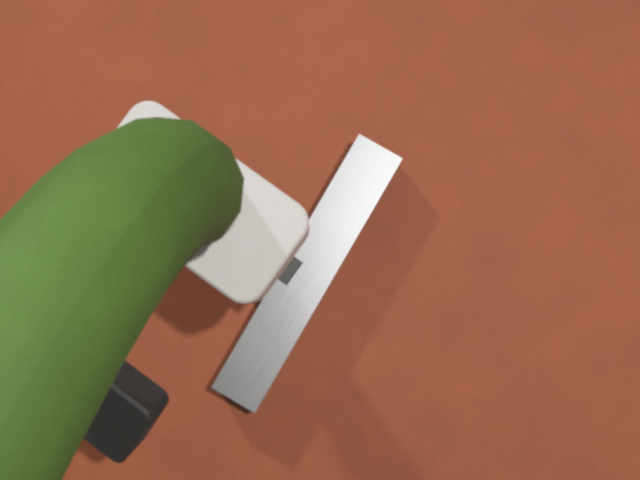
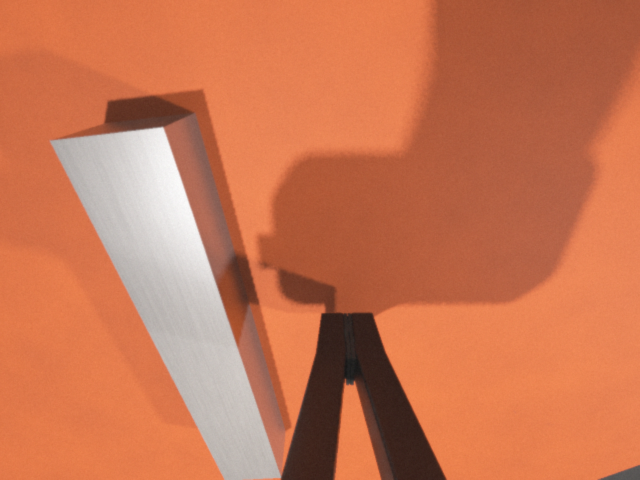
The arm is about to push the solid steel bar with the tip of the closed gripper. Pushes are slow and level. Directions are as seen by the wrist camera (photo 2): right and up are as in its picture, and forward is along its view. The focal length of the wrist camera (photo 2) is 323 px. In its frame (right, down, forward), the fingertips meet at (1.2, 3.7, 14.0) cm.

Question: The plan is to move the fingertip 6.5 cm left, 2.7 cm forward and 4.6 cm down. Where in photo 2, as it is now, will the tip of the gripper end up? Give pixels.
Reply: (216, 401)

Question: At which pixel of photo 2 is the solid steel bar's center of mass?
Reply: (213, 343)

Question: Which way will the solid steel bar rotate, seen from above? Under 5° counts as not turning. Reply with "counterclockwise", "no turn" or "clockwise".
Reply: clockwise
